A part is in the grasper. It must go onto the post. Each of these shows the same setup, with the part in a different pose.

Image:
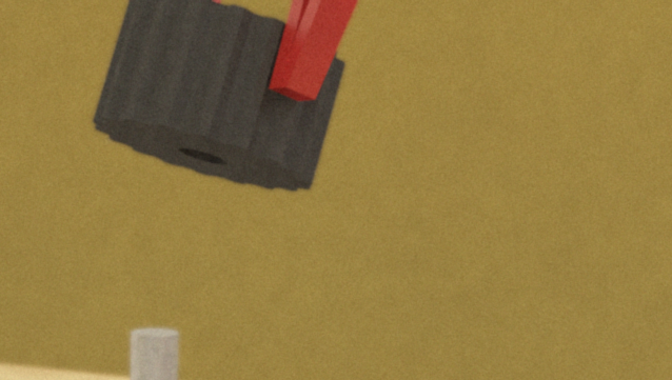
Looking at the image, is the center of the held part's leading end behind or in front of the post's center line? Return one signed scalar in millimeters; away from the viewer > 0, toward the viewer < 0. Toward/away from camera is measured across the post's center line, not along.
-8.1
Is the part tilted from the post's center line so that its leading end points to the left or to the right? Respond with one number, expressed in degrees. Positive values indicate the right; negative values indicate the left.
-15
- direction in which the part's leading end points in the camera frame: [-0.25, 0.96, -0.15]
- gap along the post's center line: 28.2 mm

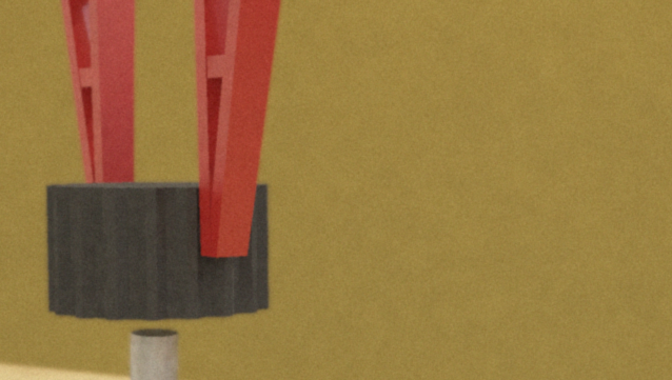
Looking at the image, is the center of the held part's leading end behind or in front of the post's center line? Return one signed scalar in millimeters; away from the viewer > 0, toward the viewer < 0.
-1.1
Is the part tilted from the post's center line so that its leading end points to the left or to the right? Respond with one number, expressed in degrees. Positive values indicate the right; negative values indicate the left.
2
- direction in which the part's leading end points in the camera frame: [0.00, 1.00, 0.07]
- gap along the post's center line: 4.1 mm

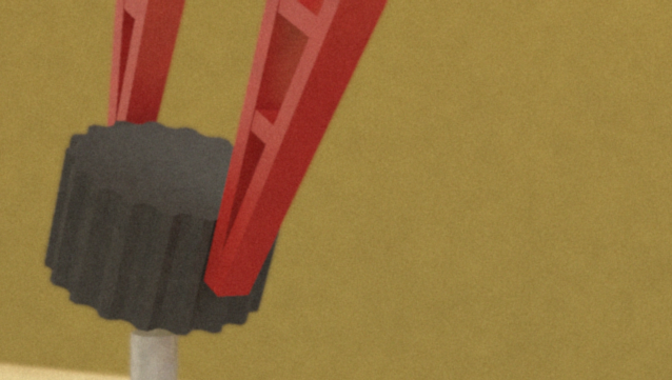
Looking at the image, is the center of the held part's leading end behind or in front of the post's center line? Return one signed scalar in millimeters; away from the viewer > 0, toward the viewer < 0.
0.0
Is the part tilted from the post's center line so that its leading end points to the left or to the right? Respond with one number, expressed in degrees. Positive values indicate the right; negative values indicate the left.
-10
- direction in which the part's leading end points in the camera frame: [-0.27, 0.87, 0.40]
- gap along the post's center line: 8.5 mm

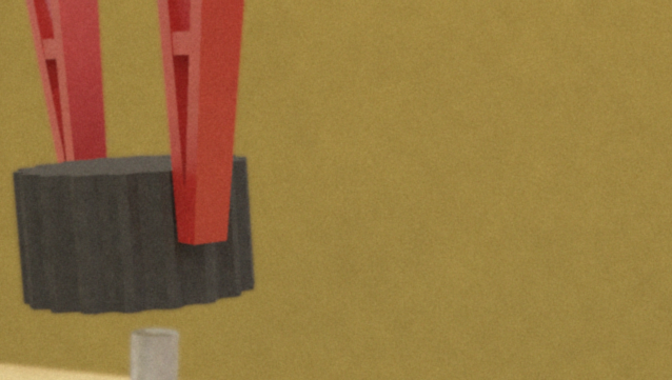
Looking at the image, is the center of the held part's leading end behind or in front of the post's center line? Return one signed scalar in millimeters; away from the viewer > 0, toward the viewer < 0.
-10.8
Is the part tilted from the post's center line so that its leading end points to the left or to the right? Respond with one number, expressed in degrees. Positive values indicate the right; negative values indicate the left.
5
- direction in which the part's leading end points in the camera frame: [0.04, 0.99, 0.15]
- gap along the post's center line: 8.0 mm

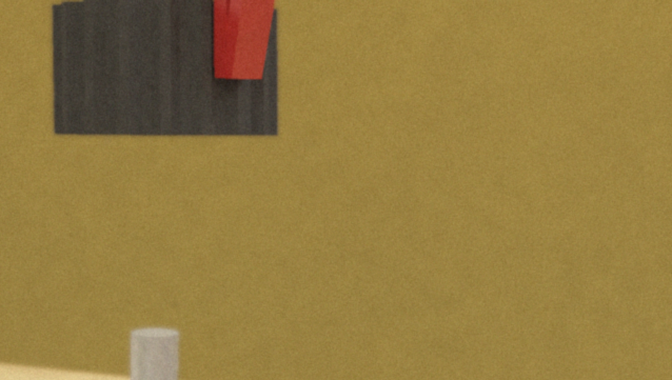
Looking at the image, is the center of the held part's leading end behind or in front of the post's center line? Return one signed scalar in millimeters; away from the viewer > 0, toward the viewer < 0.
-1.4
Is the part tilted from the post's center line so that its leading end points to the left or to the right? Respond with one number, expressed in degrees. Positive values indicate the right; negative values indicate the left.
1
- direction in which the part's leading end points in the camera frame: [0.00, 1.00, 0.07]
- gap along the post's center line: 30.8 mm

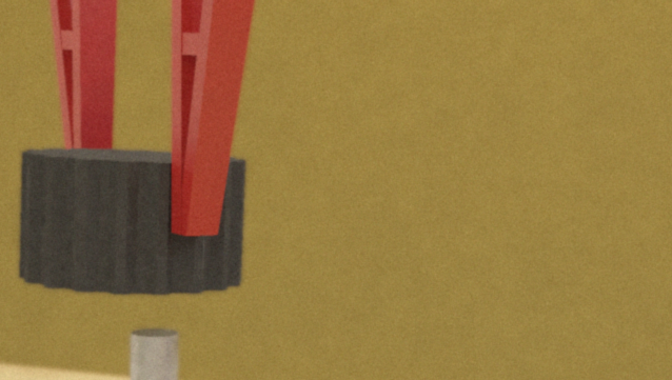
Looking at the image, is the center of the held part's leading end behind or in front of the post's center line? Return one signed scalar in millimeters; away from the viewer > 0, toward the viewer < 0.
-0.7
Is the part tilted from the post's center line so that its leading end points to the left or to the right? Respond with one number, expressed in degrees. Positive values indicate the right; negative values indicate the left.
-1
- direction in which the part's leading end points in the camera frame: [-0.05, 0.99, 0.11]
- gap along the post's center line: 8.4 mm

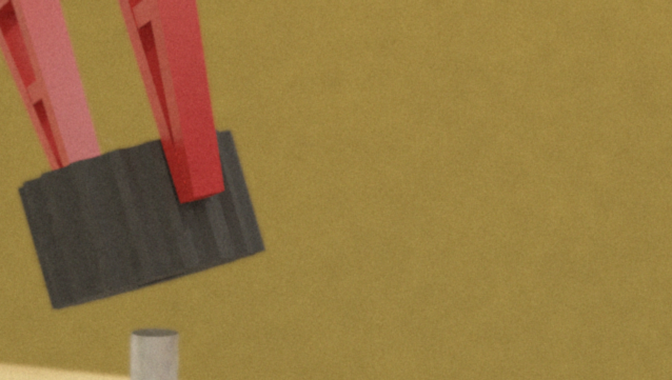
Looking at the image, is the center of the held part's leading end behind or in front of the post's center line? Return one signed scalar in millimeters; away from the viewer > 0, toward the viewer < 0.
-1.5
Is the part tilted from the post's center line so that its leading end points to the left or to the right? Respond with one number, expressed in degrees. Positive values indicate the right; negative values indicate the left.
17
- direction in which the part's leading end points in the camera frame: [0.28, 0.96, 0.00]
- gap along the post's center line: 8.6 mm

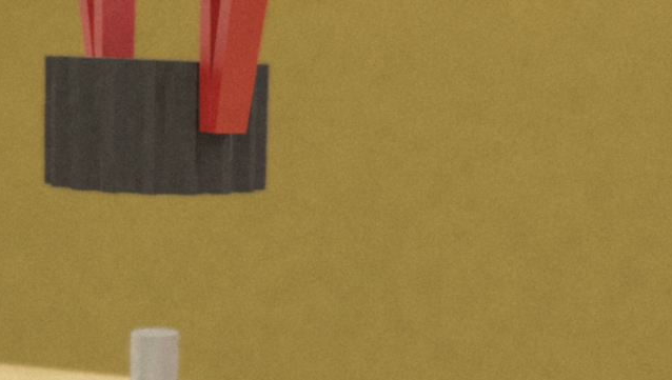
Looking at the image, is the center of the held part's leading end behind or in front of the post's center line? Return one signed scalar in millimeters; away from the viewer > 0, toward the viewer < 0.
0.0
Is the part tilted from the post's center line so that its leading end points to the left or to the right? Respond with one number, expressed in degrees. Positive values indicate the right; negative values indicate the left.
0
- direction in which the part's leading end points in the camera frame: [-0.04, 0.99, 0.13]
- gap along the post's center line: 23.0 mm
